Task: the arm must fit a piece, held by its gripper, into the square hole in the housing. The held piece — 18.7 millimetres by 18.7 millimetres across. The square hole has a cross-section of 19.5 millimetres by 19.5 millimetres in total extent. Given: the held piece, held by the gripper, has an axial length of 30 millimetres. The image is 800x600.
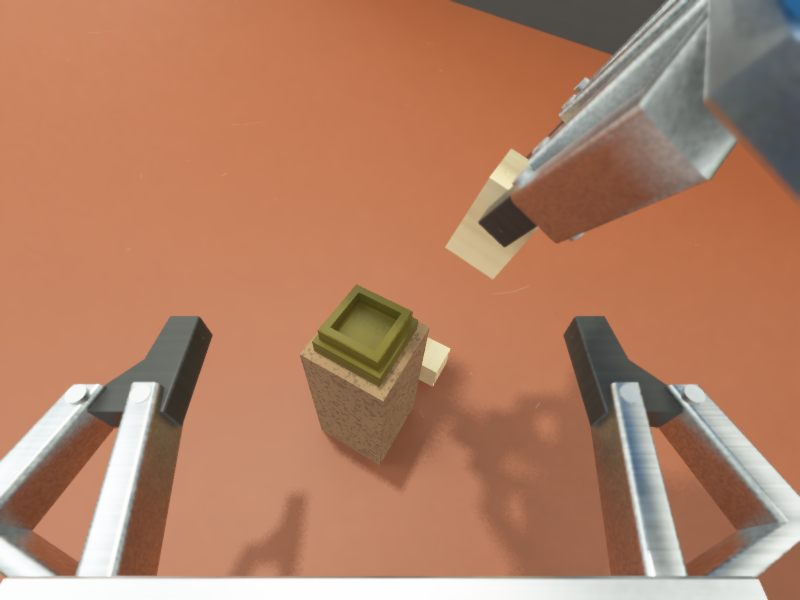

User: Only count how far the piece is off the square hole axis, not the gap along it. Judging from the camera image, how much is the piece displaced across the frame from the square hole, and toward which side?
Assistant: 36.0 mm toward the right
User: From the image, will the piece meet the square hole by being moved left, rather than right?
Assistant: Yes
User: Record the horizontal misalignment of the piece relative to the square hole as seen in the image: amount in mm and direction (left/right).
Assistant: 36.0 mm right
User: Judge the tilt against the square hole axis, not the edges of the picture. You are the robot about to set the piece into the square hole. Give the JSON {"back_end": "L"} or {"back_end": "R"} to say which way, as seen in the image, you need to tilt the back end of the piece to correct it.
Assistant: {"back_end": "L"}
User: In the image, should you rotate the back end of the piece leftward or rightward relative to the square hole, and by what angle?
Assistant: Leftward, 15.3°
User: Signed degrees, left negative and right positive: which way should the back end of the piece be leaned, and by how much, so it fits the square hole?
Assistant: -15.3°
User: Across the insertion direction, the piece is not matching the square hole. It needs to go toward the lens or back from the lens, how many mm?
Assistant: Toward the lens, 16.6 mm.
